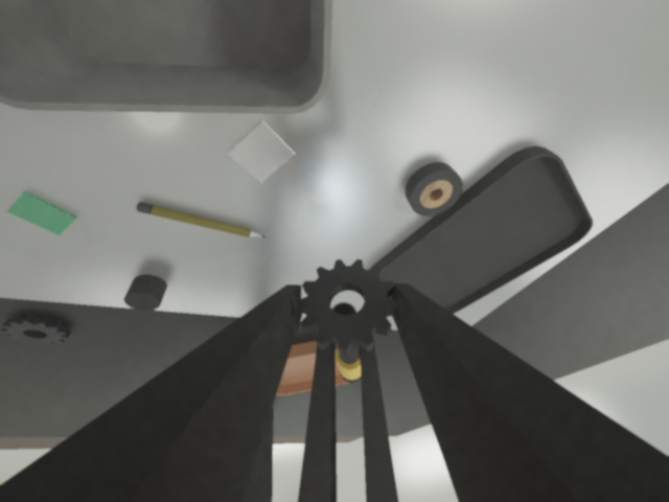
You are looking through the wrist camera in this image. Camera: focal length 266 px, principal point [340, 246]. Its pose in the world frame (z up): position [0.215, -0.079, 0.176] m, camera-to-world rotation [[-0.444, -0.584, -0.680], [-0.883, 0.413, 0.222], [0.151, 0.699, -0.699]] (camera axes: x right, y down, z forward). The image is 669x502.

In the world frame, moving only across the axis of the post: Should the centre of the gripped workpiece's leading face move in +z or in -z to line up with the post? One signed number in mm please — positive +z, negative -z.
-0.5
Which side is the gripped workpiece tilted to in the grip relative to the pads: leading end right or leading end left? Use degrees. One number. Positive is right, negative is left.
5
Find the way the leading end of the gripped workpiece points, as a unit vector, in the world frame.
[-0.94, 0.34, -0.07]
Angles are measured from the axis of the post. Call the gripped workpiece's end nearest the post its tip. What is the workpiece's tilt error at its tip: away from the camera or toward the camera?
The tip is off by 2° away from the camera.
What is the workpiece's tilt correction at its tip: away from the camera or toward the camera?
The tip needs 2° toward the camera.
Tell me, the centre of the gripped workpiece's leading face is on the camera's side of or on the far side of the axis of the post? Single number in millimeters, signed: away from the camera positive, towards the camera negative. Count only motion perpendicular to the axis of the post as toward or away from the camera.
-0.4
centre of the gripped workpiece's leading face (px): [347, 305]
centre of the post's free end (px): [342, 311]
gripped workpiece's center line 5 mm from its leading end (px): [346, 300]
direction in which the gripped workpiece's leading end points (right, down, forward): [0.10, 0.64, 0.76]
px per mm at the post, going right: 1.9
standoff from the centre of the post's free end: 6.2 mm
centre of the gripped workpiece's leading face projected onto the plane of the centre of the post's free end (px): [348, 311]
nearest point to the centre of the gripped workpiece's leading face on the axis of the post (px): [342, 305]
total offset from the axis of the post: 2.9 mm
